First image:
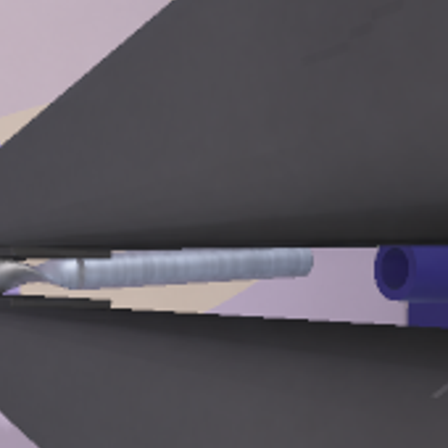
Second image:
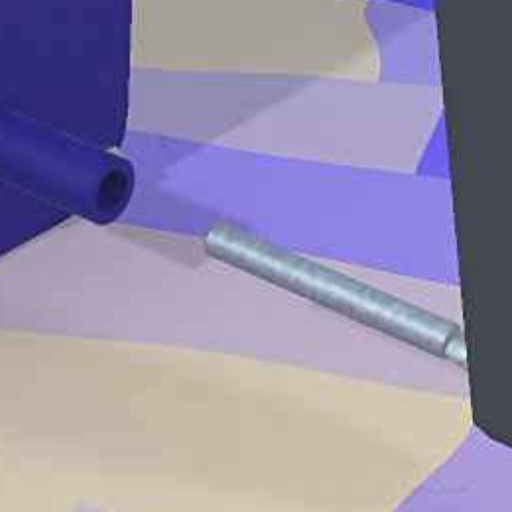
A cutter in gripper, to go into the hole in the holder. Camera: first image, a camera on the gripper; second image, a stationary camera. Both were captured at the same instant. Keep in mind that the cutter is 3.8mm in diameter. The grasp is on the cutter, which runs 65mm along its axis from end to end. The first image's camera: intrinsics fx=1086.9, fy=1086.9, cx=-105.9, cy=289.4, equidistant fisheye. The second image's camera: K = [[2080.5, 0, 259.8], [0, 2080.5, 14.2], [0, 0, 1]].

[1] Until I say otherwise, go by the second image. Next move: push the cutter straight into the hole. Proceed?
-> No. Tilt the cutter's back end 5 degrees nearer to the camera, pivoting on its leading end. Shift the cutter 0.7 mm further from the camera. Then slide it straight in.
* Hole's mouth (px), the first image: (394, 268)
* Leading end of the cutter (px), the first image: (305, 259)
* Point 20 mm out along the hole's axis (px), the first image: (265, 264)
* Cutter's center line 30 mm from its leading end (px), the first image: (66, 272)
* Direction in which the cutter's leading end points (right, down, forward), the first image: [0.97, -0.05, 0.25]
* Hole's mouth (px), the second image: (111, 191)
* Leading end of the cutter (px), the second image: (212, 237)
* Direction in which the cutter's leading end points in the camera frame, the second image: [-0.83, -0.31, 0.46]
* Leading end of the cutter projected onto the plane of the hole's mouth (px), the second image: (108, 191)
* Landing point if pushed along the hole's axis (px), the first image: (396, 263)
